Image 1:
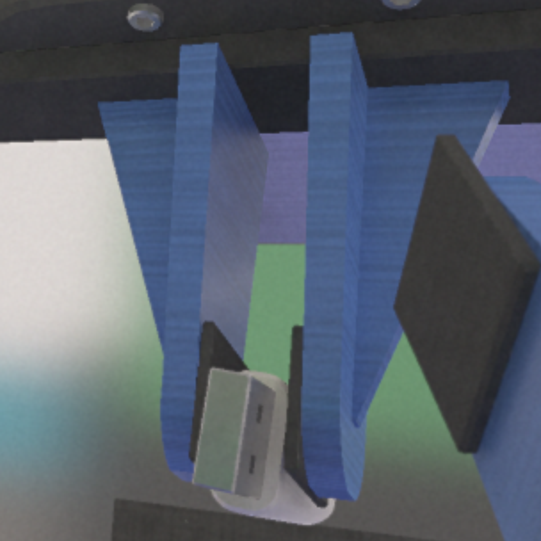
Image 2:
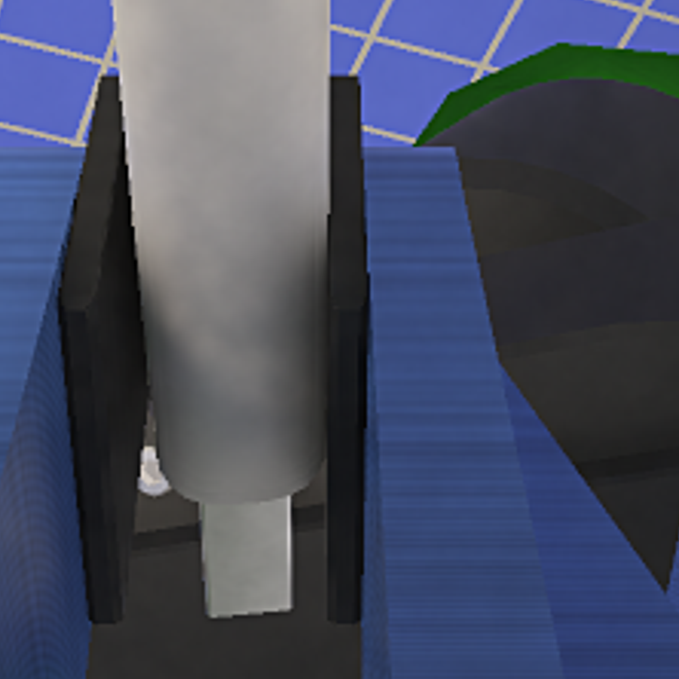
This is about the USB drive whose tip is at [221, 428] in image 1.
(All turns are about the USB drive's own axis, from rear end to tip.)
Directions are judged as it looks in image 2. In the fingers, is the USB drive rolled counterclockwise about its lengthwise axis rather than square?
yes
